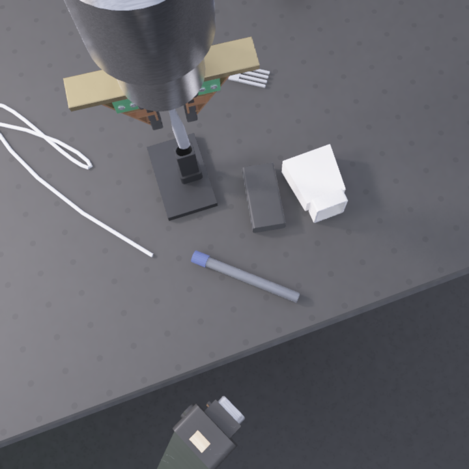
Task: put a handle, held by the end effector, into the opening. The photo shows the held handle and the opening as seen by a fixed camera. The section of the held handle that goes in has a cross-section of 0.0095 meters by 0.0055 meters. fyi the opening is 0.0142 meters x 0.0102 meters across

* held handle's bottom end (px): (185, 147)
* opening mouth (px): (184, 150)
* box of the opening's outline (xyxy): [175, 144, 192, 156]
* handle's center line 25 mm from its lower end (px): (180, 134)
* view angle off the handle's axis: 26°
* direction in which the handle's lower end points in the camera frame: [0.06, 0.27, 0.96]
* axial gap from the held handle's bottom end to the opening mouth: 6.5 mm
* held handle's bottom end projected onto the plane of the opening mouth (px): (185, 150)
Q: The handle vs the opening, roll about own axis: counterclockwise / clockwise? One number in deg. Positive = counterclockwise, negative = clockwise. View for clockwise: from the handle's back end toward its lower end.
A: -4
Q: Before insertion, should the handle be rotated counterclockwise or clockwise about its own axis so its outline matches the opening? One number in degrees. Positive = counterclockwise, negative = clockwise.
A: 4
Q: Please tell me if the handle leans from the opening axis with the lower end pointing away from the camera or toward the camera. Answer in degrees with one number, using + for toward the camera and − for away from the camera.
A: -3
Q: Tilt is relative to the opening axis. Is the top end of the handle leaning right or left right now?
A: Left
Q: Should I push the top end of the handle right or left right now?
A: Right
